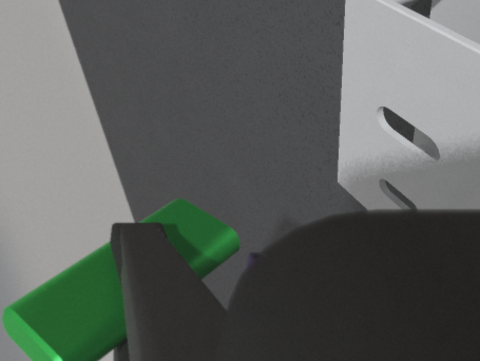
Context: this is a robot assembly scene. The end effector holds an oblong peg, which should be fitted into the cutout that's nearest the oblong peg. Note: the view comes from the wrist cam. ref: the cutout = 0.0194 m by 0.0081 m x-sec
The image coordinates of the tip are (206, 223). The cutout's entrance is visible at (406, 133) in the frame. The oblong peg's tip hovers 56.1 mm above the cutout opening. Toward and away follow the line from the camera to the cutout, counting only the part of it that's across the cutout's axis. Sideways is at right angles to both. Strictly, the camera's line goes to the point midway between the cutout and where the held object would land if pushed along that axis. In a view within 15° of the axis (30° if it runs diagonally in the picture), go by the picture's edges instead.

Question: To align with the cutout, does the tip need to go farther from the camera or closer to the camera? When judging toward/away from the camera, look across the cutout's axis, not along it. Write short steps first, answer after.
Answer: Tip at (206, 223), cutout at (406, 133)
Gap along the axis ≈ 56.1 mm
Pushed straight in, it lands at (415, 140)
Its miss has a component of 3.7 px closer to the camera
Scale that way ≈ 2.47 px/mm
Offset = 3.7 / 2.47 = 1.5 mm
Final answer: Farther
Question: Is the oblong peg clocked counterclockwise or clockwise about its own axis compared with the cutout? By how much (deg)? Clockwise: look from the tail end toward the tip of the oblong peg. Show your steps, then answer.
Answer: Across its tip, its midline runs from (177, 205) to (238, 243)
Matched to the cutout, that would run from (177, 205) to (238, 243)
So it's rolled about 0°
Final answer: 0°
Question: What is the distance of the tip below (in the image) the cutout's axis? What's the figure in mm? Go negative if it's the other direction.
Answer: 2.2
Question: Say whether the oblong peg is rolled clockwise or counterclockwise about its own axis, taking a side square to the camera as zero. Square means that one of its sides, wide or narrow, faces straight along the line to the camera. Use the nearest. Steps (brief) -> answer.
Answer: Across its tip, its midline runs from (177, 205) to (238, 243)
Square to the camera, that would run from (183, 194) to (230, 254)
So it's rolled about 30° counterclockwise
Final answer: Counterclockwise
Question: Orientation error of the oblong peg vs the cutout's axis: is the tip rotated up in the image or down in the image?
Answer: Up
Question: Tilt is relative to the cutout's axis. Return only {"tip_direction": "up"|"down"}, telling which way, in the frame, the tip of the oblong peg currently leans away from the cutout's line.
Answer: {"tip_direction": "up"}
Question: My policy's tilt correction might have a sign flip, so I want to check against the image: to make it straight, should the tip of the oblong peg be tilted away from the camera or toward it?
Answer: The tip should be tilted toward the camera.
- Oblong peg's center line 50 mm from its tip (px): (56, 329)
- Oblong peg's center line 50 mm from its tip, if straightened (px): (14, 299)
